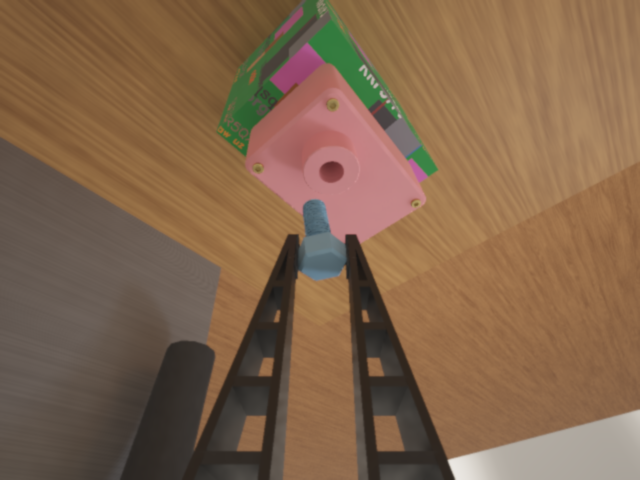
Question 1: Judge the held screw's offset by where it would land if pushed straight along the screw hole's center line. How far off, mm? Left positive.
8.9 mm

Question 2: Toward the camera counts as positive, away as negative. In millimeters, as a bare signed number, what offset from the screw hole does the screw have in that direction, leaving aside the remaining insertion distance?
-11.0

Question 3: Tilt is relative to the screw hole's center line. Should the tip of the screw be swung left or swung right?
It should be swung right.

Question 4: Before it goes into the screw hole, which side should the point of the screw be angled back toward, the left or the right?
It should be angled back toward the right.

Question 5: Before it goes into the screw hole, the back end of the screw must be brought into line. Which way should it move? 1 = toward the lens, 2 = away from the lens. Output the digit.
1

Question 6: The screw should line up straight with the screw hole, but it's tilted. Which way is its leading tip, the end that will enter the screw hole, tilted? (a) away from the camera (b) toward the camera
b

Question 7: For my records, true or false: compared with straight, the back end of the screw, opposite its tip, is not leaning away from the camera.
False
